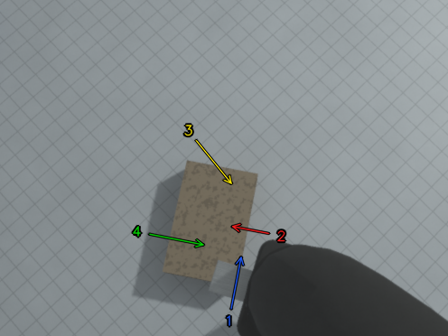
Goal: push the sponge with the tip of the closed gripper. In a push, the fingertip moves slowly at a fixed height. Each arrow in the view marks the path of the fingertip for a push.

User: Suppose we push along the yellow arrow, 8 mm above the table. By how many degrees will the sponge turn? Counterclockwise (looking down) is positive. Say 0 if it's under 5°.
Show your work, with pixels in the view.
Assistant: The push goes from (196, 140) to (231, 183).
In the view, it goes mostly down.
The center of mass is at (211, 223).
The push's line passes right of the center of mass.
Pushing down, right of the center of mass, turns it clockwise.
Answer: -12
